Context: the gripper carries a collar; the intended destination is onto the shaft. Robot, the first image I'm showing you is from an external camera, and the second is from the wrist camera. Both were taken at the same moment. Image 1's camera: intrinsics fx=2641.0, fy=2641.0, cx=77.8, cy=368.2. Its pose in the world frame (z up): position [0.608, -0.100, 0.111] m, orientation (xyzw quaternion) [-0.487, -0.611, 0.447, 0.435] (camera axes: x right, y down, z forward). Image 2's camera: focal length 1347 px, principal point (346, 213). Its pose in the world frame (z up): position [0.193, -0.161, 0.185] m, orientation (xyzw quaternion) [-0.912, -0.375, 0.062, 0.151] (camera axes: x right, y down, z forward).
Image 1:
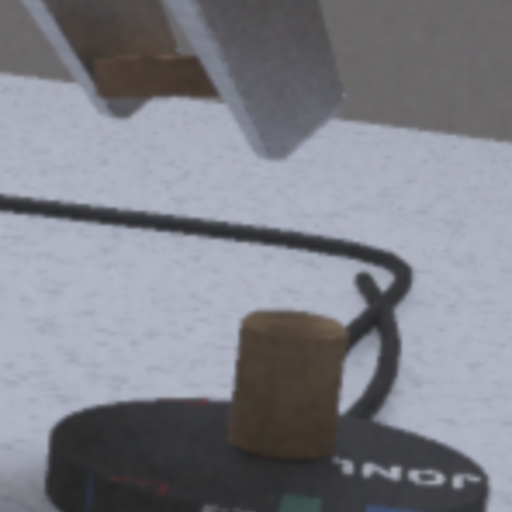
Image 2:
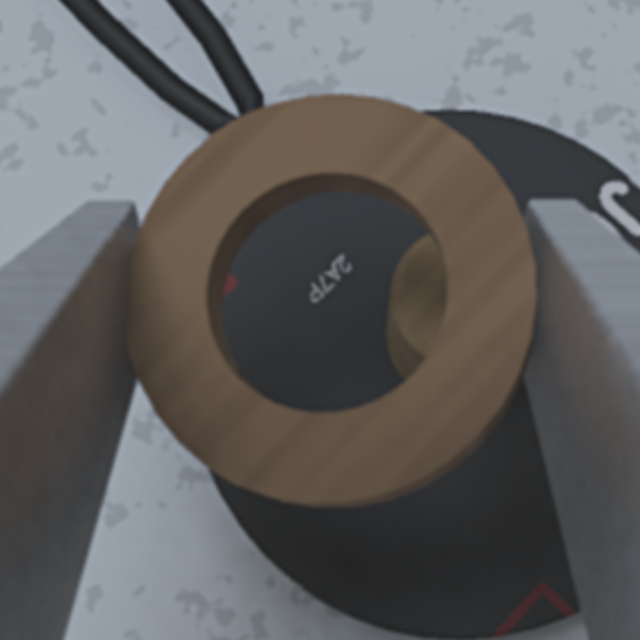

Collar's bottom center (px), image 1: (209, 93)
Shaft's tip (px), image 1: (295, 319)
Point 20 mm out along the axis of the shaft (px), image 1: (308, 201)
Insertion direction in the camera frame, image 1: [-0.10, 0.97, 0.22]
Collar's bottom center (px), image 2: (336, 304)
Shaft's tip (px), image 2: (464, 293)
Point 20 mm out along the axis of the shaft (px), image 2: (480, 244)
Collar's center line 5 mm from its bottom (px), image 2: (327, 292)
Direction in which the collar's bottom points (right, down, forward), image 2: [0.15, 0.27, 0.95]
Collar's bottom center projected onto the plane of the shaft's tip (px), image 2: (338, 380)
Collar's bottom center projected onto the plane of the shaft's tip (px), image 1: (187, 302)

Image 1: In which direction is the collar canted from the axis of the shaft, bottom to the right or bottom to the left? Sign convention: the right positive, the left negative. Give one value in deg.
7.7

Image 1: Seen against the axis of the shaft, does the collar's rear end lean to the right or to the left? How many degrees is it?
7.7° left

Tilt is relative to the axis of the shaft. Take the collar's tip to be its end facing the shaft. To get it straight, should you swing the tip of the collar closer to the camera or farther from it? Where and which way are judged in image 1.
farther

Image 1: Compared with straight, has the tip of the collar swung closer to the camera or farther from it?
closer

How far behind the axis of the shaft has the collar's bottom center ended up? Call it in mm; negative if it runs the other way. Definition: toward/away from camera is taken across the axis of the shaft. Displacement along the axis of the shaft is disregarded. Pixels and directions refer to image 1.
4.7

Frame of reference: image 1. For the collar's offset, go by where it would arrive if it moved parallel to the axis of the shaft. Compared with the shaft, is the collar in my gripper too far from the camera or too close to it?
It's too far from the camera.

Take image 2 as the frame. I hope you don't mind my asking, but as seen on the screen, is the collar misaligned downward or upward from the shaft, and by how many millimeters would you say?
Downward, 10.8 mm

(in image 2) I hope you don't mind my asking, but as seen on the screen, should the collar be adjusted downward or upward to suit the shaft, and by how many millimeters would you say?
Upward, 10.8 mm

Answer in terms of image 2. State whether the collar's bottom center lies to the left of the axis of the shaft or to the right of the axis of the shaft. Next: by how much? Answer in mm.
15.6 mm left
